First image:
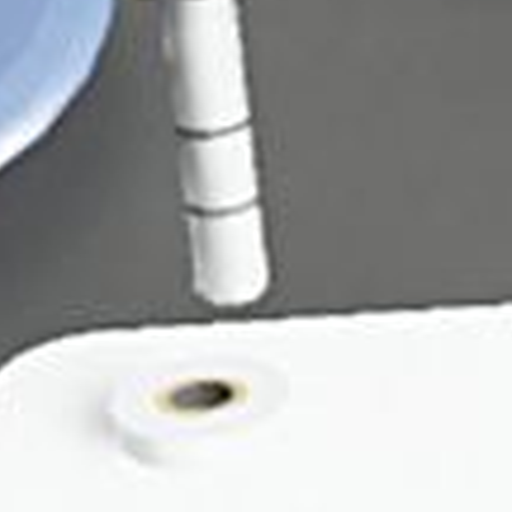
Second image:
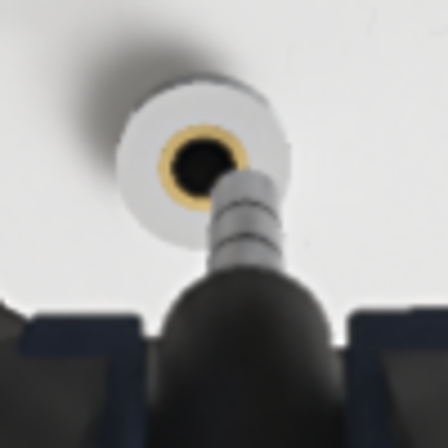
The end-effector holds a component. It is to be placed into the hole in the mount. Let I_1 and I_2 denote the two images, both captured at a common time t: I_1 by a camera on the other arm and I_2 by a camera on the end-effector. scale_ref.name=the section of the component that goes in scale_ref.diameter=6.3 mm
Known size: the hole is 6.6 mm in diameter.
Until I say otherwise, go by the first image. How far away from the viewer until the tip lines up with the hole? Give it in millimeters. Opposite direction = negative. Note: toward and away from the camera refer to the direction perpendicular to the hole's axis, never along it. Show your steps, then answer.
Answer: The first image: tip at (232, 293), hole at (201, 396)
The second image: tip at (245, 198), hole at (203, 168)
Let g be the gap along the axis, d the offset away from the first image's camera, and s the offset to the right in the first image
s ≈ 4.1 mm
In the first image it looks 9.2 mm out along the axis: 0.89 g + 0.46 d - 0.01 s = 9.2
In the second image it looks 2.4 mm out along the axis: 0.33 g - 0.94 d - 0.12 s = 2.4
Solving: g = 10.1 mm, d = 0.5 mm
So: -0.5
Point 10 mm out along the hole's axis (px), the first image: (189, 302)
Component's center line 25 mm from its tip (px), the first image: (200, 35)
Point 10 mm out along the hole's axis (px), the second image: (200, 204)
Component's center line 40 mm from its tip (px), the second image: (245, 418)
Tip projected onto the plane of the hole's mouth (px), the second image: (245, 161)
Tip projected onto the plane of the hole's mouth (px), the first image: (244, 388)
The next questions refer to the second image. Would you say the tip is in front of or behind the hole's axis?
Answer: In front
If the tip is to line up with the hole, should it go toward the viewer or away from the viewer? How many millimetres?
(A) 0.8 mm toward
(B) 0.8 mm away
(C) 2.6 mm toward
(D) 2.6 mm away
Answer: B
